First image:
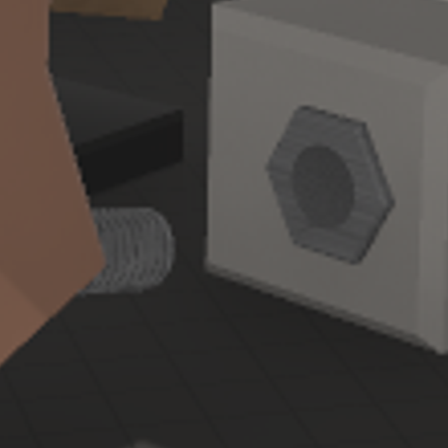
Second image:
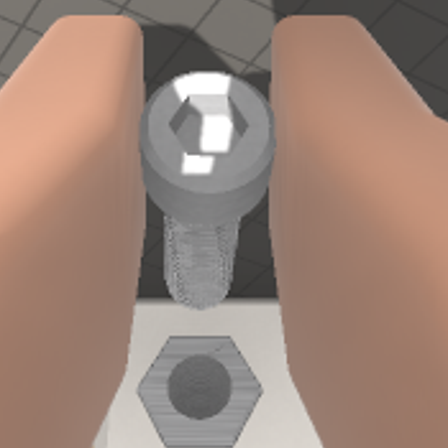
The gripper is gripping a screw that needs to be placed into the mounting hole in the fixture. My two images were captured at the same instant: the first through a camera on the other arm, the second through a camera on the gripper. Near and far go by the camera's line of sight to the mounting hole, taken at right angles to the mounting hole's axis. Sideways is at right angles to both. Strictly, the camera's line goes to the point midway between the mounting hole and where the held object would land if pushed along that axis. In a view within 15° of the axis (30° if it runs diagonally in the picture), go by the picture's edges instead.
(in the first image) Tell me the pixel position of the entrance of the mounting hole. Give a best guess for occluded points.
[323, 186]

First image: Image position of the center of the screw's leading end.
[147, 248]

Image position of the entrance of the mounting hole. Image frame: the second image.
[199, 386]

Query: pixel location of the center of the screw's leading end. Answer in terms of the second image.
[198, 277]

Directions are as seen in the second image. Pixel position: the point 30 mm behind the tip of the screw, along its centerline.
[206, 156]

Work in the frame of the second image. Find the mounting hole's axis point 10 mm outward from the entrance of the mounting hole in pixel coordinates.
[199, 348]

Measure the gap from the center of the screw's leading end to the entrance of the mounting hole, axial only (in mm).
25.7 mm

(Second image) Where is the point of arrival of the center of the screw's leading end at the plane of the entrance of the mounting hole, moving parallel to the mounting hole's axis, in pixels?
[199, 383]

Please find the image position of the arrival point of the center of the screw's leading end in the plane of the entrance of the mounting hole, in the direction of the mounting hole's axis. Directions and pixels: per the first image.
[323, 190]

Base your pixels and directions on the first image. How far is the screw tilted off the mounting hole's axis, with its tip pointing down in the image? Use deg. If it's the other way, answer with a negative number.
11

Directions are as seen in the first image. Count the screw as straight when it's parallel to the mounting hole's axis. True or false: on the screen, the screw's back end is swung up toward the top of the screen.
True

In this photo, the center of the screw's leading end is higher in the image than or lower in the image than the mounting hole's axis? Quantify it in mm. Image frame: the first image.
Lower, 0.3 mm

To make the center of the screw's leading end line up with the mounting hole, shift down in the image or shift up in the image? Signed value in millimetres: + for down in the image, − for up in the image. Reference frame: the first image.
-0.3
